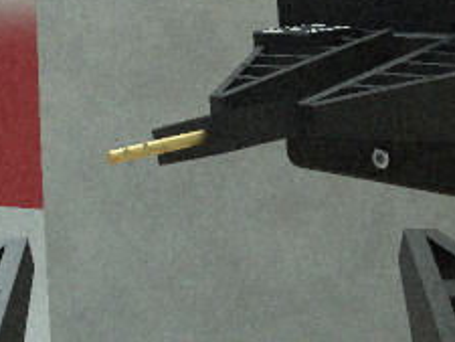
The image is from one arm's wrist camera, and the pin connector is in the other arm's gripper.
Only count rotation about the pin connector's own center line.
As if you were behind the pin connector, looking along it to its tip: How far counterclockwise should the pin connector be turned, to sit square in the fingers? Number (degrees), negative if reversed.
14

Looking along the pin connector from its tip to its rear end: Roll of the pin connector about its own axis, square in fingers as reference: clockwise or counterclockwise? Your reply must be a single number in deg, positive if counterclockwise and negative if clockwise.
14
